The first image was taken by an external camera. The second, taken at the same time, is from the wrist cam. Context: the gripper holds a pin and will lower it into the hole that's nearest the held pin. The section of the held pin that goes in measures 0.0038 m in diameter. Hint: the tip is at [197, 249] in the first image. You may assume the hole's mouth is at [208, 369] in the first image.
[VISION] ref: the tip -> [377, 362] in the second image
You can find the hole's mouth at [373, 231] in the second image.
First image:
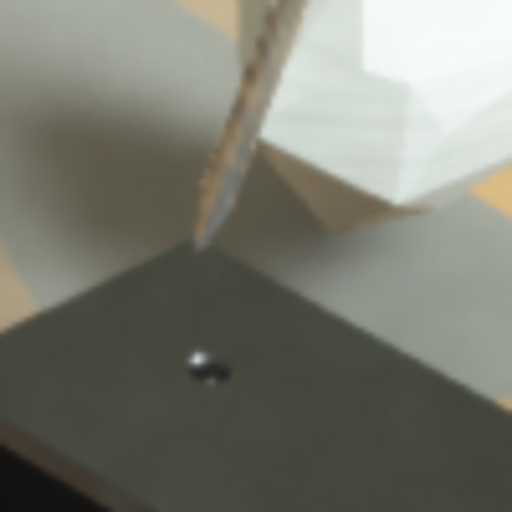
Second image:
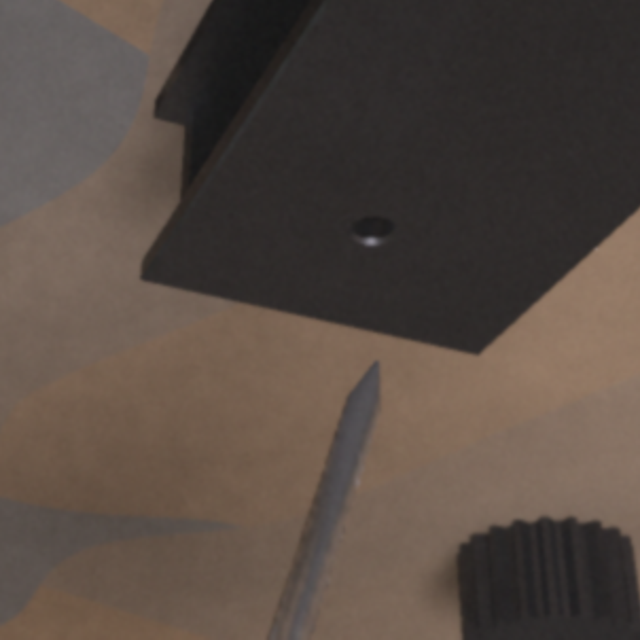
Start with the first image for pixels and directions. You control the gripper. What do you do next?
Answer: Tilt the pin's tail end 14 deg left and 13 deg towards the camera, pivoting on its tip. Shift the pin 2.5 mm right and 0.6 mm towards the camera. Then guide it straight in.
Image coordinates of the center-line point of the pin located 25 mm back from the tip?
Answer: [277, 37]
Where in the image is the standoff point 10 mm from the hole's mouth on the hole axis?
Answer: [216, 291]
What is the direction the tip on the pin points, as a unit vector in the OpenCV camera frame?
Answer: [-0.33, 0.87, 0.35]
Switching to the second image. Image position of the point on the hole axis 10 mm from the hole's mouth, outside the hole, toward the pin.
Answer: [375, 310]
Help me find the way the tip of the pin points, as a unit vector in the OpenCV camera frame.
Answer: [0.27, -0.64, 0.71]
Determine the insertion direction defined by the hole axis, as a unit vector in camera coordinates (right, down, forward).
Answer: [0.00, -0.79, 0.61]
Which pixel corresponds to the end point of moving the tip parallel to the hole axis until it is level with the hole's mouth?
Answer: [373, 244]
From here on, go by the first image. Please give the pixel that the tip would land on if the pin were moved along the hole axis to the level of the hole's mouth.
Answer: [185, 364]
